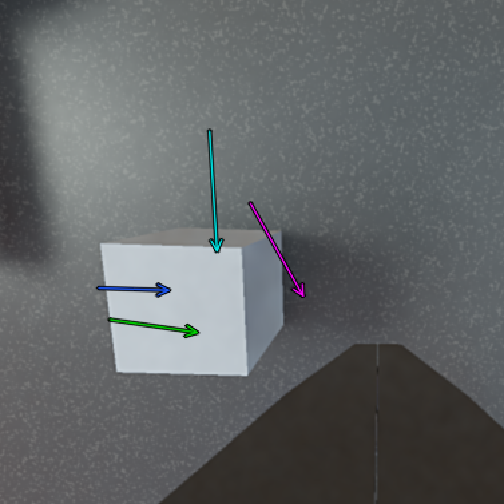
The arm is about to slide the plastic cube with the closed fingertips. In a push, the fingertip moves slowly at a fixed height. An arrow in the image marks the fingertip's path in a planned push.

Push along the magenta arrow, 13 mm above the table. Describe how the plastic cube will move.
It slides, and turns clockwise by about 45° (seen from above).
